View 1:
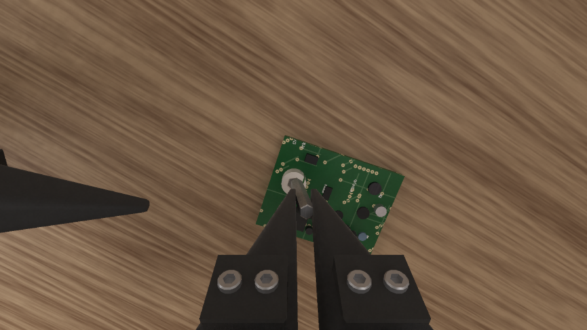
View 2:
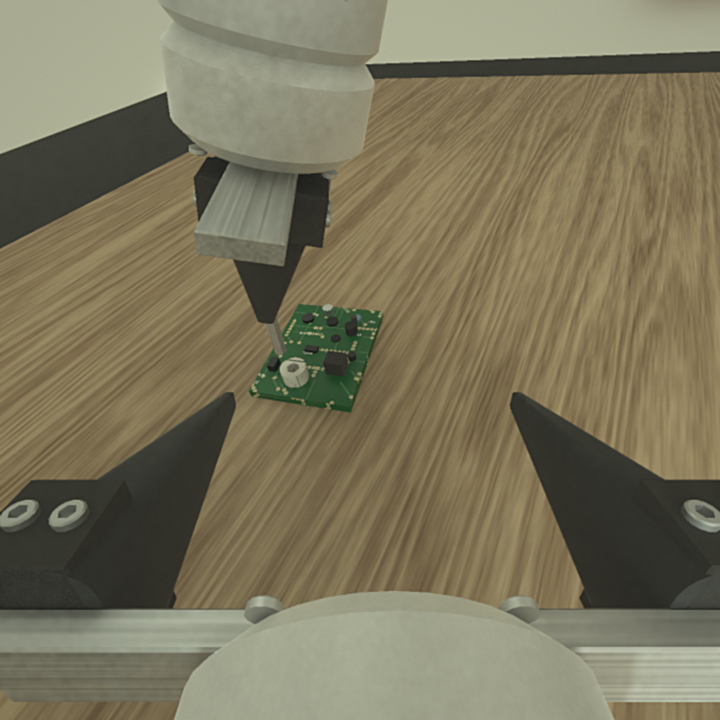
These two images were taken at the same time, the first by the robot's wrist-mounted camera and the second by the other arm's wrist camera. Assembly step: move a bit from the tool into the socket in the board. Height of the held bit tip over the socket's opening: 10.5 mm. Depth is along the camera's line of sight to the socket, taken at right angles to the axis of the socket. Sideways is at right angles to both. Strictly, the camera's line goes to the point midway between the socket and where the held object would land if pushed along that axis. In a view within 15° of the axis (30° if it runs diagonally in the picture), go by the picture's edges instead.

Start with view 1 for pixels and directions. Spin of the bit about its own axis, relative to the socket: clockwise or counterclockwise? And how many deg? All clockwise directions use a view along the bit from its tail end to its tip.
15.9 degrees counterclockwise

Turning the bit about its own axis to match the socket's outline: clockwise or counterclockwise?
Clockwise

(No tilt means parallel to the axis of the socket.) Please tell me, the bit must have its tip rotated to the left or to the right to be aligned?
To the right.

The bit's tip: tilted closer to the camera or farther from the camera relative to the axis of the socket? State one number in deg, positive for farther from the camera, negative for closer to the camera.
-0.5

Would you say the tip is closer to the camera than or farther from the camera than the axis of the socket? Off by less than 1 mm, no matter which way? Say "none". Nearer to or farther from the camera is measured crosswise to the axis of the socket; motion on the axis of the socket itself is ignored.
Closer

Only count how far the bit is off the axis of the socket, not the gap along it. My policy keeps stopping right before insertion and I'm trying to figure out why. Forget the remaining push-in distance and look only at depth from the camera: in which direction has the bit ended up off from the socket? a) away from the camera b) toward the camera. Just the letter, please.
b
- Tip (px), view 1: (296, 183)
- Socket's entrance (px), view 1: (293, 184)
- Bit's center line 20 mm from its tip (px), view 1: (301, 196)
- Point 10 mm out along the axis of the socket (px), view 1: (293, 189)
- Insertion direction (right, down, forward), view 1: [0.01, -0.22, 0.98]
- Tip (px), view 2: (280, 351)
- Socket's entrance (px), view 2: (292, 367)
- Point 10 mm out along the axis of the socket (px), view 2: (287, 353)
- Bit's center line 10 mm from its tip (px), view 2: (275, 335)
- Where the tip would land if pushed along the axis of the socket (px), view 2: (286, 365)
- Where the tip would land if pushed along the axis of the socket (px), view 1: (296, 177)

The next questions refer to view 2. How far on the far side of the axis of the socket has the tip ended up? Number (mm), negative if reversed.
2

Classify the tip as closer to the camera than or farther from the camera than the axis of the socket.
Farther
